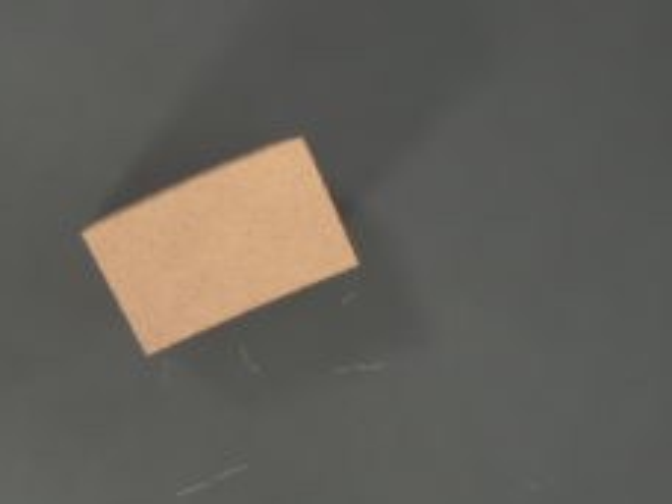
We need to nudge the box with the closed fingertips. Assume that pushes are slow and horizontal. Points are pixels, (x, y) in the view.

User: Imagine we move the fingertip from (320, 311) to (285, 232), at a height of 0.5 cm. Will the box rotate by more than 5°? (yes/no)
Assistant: yes

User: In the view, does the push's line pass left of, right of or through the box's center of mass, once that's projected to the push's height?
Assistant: Right of it

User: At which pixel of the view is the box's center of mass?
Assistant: (212, 239)

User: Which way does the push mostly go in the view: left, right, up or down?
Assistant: up
